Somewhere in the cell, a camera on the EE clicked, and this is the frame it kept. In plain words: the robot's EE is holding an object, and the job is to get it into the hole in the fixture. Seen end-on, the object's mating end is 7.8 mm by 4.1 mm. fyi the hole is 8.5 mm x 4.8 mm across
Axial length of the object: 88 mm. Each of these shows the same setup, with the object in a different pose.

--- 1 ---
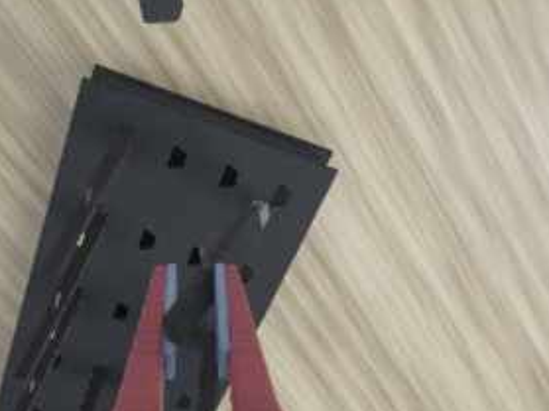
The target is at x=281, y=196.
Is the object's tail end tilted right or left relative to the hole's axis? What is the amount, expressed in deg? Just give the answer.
left, 10°

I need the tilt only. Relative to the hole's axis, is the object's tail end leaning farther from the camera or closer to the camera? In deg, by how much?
closer, 14°

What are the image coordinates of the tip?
x=262, y=210

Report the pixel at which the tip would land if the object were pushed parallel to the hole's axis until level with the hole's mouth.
x=262, y=206

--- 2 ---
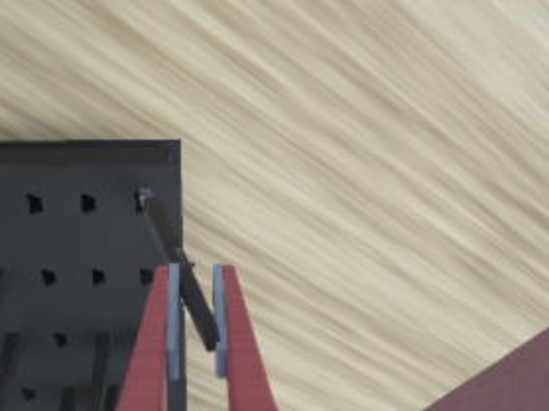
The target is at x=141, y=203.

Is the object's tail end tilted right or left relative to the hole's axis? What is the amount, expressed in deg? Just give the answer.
right, 9°

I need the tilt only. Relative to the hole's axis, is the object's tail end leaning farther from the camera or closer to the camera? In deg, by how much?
closer, 20°

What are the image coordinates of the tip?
x=147, y=198

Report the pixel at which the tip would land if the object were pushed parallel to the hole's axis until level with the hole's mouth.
x=148, y=188

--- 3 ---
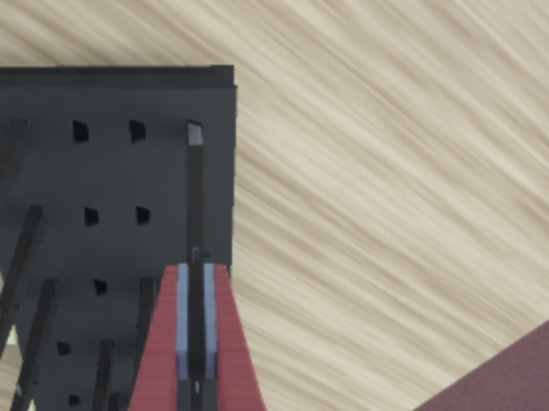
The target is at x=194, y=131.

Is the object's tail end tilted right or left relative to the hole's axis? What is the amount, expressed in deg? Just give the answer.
0°

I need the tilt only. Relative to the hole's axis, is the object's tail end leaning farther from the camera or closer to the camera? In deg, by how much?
0°

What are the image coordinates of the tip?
x=194, y=134

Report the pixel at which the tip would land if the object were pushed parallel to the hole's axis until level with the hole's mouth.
x=194, y=131

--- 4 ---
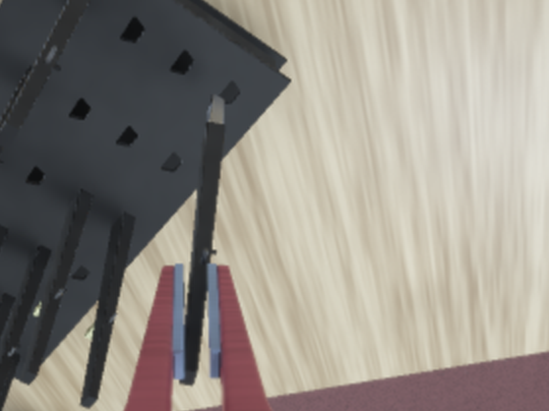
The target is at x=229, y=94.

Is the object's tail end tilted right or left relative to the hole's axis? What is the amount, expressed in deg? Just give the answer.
left, 3°

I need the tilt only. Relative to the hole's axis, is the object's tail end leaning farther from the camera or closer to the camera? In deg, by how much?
farther, 6°

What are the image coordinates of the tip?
x=216, y=105

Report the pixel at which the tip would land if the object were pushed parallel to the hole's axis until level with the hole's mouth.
x=216, y=89
